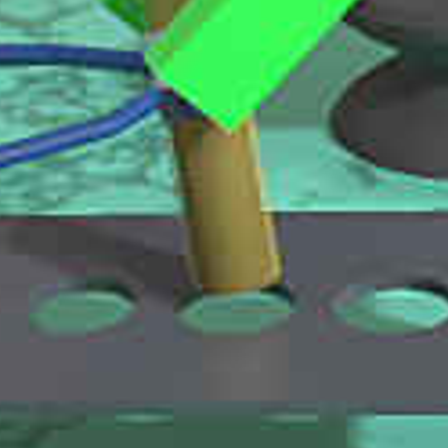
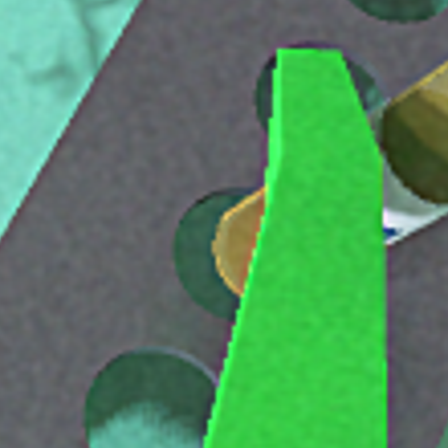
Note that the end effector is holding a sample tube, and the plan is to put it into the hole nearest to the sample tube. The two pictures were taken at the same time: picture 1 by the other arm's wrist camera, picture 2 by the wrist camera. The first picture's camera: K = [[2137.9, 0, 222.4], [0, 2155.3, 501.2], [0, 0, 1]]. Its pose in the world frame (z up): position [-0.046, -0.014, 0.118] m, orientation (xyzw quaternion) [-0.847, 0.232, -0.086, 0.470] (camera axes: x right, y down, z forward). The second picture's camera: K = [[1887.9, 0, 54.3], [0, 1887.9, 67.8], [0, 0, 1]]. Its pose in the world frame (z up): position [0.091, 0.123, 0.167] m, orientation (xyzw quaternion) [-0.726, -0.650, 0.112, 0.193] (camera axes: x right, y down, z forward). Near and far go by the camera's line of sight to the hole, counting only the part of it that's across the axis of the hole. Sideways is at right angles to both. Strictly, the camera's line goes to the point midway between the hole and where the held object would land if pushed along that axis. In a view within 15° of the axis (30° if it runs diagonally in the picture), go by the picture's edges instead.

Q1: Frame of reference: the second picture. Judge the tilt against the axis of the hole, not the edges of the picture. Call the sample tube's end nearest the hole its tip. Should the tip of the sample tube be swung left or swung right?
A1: It should be swung right.
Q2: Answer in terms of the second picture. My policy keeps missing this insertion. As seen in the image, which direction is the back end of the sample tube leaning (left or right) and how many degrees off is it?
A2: Right, 16 degrees
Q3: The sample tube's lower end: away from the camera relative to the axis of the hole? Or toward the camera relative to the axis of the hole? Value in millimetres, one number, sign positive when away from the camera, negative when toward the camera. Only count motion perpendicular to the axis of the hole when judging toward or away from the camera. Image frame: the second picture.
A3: -0.2
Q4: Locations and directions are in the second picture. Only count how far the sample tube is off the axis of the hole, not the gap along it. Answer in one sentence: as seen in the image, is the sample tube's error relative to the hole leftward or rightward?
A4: Its error is rightward.
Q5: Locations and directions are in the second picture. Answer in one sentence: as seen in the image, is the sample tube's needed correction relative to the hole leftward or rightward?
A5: Its needed correction is leftward.
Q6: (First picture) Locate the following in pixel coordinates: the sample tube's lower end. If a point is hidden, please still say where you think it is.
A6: (237, 286)
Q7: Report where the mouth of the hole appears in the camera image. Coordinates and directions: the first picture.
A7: (234, 304)
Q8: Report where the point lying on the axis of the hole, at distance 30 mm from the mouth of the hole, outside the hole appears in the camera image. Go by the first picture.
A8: (212, 21)
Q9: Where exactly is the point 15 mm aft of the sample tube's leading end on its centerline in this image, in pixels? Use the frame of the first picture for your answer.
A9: (211, 140)
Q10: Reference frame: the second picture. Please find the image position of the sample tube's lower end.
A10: (257, 256)
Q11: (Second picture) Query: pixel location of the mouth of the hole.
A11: (244, 254)
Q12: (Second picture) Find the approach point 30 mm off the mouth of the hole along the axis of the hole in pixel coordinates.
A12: (319, 112)
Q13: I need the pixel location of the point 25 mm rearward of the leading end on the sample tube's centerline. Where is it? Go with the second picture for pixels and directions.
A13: (422, 153)
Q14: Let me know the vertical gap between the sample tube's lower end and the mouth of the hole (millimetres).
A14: 1.5 mm
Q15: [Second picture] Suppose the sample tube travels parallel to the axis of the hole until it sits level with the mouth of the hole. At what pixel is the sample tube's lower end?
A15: (254, 262)
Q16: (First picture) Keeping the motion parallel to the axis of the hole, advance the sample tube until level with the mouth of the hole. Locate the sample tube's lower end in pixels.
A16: (238, 299)
